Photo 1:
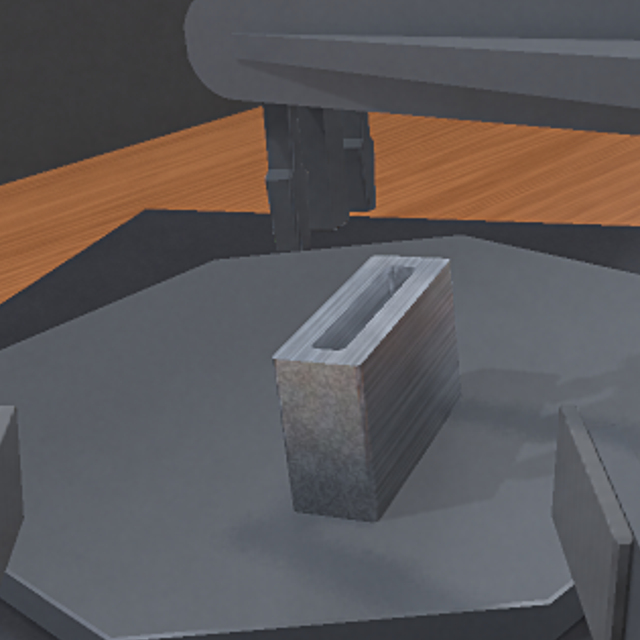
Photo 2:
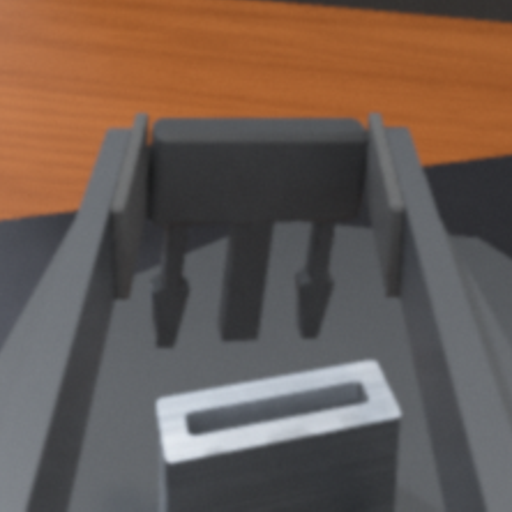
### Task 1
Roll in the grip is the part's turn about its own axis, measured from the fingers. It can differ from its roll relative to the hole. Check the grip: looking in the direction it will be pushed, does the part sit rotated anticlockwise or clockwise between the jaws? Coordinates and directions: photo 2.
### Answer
It sits rotated anticlockwise between the jaws.
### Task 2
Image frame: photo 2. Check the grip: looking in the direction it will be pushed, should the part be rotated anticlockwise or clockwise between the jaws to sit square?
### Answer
It should be rotated clockwise between the jaws.
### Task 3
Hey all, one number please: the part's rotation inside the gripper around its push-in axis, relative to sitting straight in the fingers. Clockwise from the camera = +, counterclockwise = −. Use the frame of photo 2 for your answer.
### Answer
-13°
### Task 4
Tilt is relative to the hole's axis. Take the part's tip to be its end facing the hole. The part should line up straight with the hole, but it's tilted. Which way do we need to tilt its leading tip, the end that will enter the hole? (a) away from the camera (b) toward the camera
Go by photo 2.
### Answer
a
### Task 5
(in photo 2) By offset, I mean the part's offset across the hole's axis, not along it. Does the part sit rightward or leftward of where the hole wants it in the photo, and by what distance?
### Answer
Leftward, 6.8 mm
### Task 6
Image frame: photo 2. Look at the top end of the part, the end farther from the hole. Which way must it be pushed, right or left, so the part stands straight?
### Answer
Left
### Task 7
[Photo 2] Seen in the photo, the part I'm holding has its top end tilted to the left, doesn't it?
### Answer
No
